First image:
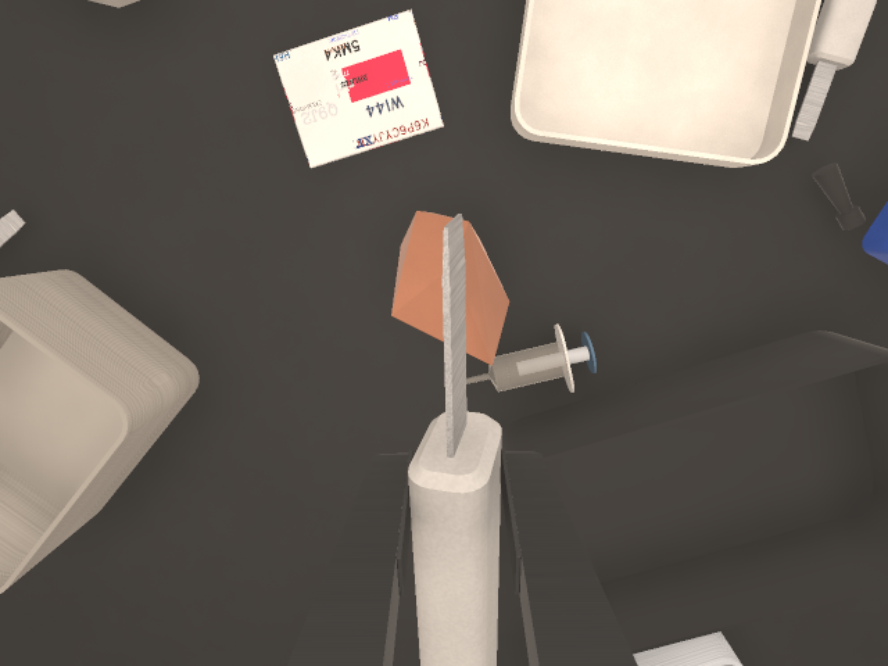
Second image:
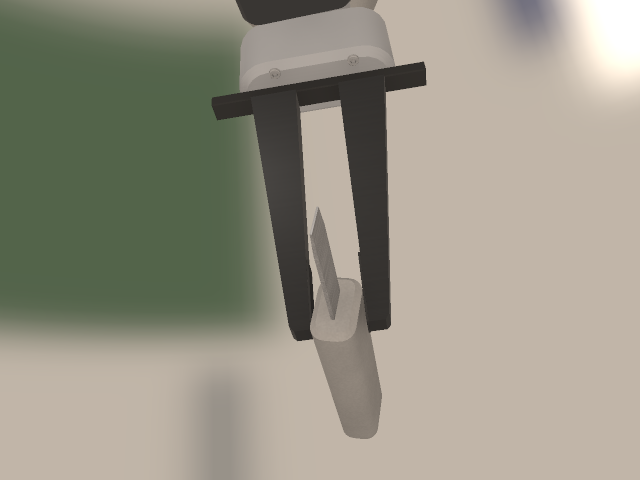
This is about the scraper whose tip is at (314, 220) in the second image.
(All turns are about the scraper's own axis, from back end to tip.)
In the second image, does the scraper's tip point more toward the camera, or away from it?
Toward
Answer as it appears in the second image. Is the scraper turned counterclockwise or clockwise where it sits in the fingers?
Clockwise
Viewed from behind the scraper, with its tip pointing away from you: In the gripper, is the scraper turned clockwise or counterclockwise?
Counterclockwise
